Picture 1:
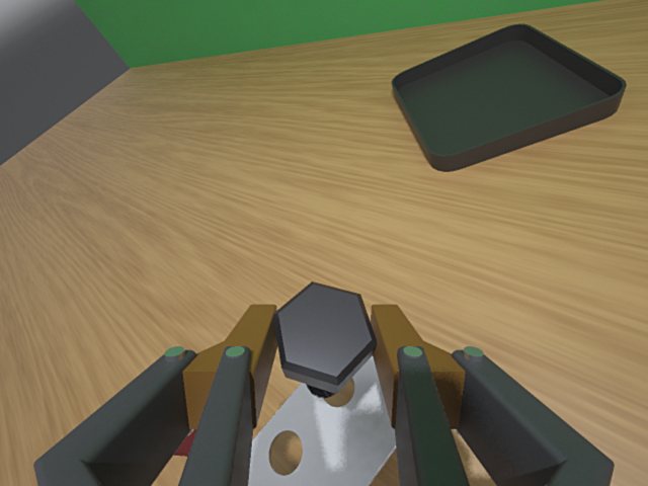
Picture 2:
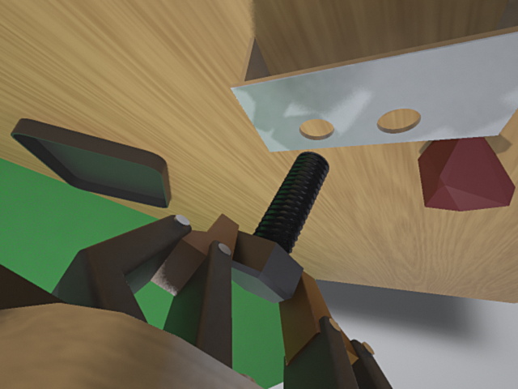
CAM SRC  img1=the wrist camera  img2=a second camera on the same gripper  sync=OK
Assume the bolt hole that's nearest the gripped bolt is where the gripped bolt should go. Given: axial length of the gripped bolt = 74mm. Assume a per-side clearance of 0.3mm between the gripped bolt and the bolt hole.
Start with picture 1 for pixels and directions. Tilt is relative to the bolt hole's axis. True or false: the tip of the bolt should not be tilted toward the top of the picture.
True
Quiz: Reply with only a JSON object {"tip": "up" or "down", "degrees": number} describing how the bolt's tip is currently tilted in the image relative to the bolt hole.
{"tip": "up", "degrees": 4}
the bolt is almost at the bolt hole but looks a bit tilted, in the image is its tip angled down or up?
its tip is angled up.
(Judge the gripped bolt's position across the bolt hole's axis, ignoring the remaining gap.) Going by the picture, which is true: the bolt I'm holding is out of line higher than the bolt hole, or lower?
lower
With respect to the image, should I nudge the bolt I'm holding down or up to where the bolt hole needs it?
up
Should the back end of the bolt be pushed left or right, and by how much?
Left, 21°
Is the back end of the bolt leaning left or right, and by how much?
Right, 21°
